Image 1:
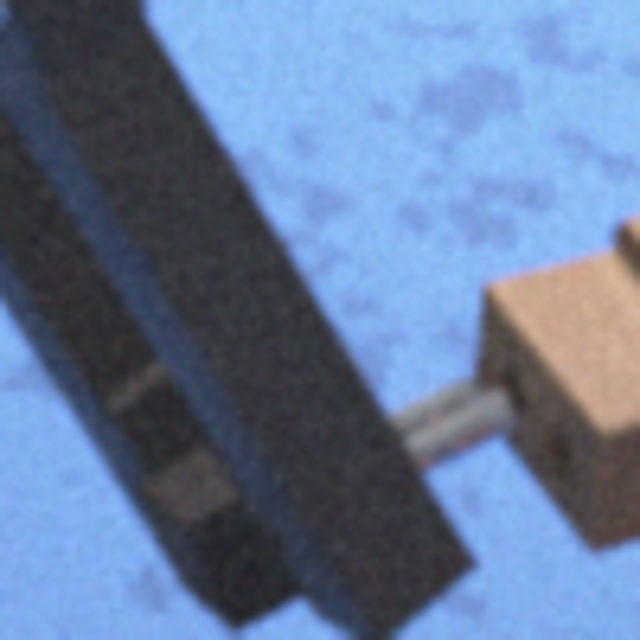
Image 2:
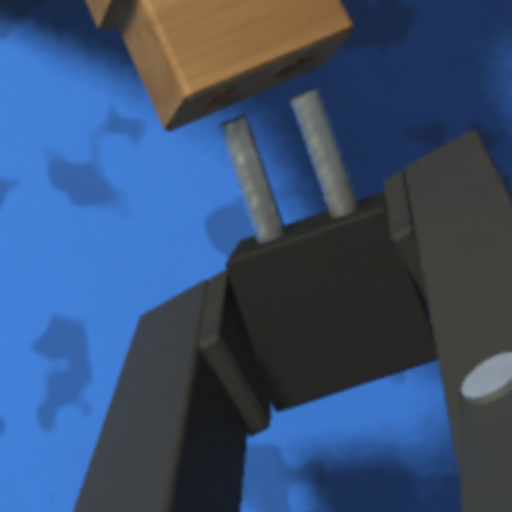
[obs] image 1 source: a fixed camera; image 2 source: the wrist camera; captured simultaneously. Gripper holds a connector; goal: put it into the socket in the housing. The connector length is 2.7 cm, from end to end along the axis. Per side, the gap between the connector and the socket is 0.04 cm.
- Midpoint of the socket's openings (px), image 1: [533, 418]
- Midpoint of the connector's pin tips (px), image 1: [492, 400]
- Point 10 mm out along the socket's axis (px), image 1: [418, 450]
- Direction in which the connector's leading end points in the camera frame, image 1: [0.89, -0.40, 0.21]
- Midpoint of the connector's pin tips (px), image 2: [268, 107]
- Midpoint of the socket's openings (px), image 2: [260, 81]
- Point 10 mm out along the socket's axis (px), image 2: [303, 170]
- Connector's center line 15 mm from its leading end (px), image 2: [318, 252]
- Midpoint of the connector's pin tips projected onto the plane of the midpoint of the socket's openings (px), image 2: [255, 80]
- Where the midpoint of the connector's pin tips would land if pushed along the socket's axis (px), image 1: [528, 391]
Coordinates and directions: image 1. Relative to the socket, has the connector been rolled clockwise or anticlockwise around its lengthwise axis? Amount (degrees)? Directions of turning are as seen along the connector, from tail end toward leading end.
Anticlockwise, 30°
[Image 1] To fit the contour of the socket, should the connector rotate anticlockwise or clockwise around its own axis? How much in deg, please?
Clockwise, 30°
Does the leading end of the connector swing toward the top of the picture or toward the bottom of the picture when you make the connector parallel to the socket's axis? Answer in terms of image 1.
Down
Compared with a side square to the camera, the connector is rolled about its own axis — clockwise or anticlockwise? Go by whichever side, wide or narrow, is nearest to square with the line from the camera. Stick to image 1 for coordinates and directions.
Clockwise
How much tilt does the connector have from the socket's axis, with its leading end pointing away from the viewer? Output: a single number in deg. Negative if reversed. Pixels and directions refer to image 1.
-12
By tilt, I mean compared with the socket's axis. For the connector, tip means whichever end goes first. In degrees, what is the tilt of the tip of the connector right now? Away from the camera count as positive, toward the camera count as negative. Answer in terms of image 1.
-12°
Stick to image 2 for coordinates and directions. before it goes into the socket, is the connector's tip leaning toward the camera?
yes
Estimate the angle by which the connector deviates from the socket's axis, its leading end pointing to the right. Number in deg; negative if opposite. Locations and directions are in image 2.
7
